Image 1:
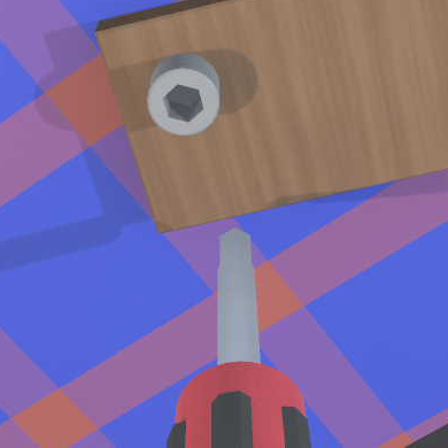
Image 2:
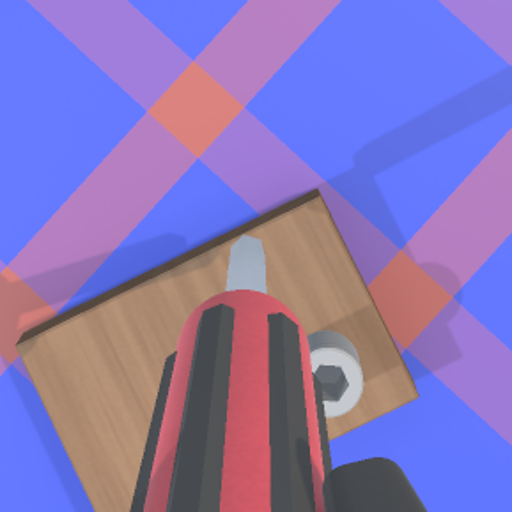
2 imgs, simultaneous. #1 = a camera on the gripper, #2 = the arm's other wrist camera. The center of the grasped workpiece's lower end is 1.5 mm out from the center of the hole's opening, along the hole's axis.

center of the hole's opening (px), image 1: x=183, y=103
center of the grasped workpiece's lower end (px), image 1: x=235, y=242
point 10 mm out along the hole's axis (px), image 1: x=181, y=127
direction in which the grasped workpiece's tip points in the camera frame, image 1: [-0.03, -0.40, 0.92]
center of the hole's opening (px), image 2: x=329, y=383
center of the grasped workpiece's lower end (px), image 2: x=248, y=251
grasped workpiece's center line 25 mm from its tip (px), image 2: x=245, y=301
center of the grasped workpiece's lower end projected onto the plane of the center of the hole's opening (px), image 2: x=248, y=248
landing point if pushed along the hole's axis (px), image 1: x=234, y=237
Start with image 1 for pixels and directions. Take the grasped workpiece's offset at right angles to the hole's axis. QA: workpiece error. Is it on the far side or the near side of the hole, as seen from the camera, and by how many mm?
Far side, 25 mm
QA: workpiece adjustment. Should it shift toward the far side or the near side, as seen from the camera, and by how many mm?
Near side, 25 mm
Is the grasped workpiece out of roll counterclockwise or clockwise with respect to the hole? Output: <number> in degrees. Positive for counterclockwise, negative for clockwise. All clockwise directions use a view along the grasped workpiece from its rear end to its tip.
-12
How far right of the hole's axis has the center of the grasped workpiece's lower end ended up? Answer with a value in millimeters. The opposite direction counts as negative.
9
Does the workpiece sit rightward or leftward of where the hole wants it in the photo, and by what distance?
Rightward, 9 mm
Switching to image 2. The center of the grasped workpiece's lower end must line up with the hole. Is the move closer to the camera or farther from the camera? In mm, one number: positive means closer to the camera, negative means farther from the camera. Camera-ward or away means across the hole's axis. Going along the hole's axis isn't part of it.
-24
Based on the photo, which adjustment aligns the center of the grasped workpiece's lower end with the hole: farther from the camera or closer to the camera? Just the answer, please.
farther
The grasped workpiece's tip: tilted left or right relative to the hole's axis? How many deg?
0°
